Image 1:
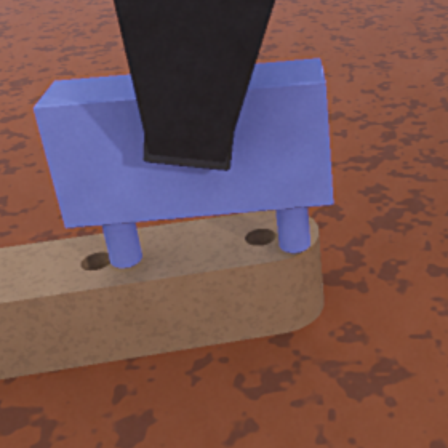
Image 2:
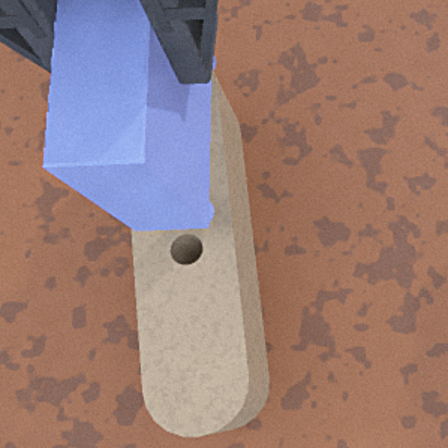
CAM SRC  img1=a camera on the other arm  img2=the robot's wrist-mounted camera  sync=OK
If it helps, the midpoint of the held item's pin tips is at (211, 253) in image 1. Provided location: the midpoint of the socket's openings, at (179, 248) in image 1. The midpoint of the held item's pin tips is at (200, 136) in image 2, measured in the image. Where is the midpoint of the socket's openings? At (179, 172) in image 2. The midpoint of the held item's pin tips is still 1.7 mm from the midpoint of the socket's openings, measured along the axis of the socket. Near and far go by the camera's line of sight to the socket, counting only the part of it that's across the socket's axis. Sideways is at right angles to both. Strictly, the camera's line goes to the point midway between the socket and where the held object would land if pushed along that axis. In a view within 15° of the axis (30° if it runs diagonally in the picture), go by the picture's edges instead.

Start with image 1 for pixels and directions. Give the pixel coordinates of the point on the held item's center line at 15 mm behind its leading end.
(202, 199)
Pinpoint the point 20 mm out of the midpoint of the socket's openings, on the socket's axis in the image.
(166, 178)
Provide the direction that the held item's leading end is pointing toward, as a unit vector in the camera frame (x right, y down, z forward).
[0.07, 0.89, 0.45]
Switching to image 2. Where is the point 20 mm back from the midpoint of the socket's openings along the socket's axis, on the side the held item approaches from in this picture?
(141, 129)
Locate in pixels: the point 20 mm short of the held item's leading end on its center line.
(166, 87)
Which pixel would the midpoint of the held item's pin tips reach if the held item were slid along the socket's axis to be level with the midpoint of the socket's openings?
(203, 140)
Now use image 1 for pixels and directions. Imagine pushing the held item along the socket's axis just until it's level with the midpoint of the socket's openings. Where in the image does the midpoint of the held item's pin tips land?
(212, 259)
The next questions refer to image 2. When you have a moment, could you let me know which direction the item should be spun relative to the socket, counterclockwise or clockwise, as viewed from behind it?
Counterclockwise
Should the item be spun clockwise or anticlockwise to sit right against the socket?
anticlockwise
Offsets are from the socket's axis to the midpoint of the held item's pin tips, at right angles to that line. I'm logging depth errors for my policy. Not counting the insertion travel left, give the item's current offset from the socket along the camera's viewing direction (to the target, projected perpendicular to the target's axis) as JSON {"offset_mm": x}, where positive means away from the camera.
{"offset_mm": 4}
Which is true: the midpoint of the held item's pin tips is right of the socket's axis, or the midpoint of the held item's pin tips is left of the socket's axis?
right
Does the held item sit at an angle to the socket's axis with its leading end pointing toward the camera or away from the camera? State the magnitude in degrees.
0 degrees
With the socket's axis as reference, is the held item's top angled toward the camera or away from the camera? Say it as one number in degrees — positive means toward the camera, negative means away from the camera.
0
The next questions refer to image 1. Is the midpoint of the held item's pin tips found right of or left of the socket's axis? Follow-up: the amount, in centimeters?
right, 0.7 cm
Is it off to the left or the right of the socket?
right
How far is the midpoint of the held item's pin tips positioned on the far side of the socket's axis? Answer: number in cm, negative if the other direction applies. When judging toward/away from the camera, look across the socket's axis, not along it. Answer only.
-0.7
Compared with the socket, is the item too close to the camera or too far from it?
Too close
